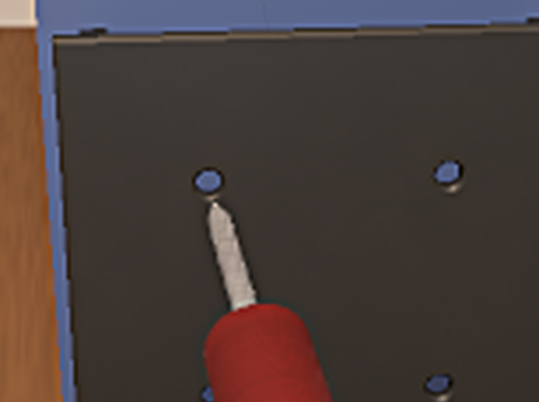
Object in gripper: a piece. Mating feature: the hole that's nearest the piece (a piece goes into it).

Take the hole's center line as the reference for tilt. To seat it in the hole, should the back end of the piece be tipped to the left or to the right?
left

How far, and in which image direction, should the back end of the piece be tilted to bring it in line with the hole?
3.8° to the left

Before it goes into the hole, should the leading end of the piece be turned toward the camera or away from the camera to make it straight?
away

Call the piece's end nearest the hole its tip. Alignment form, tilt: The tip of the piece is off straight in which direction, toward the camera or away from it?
The tip is off straight by 7.3° toward the camera.

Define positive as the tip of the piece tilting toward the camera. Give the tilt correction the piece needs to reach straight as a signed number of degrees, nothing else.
-7.3
